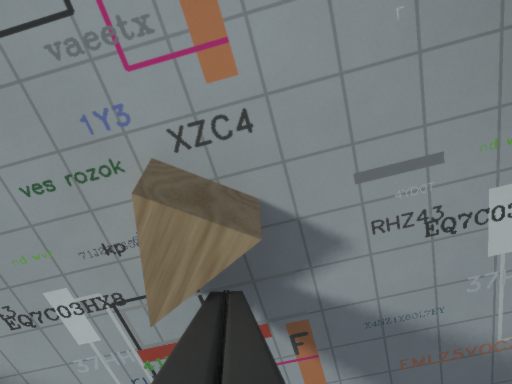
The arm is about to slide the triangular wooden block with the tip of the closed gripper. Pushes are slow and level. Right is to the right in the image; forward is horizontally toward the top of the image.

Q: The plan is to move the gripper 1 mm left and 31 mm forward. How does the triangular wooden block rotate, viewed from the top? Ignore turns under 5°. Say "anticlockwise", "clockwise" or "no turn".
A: anticlockwise
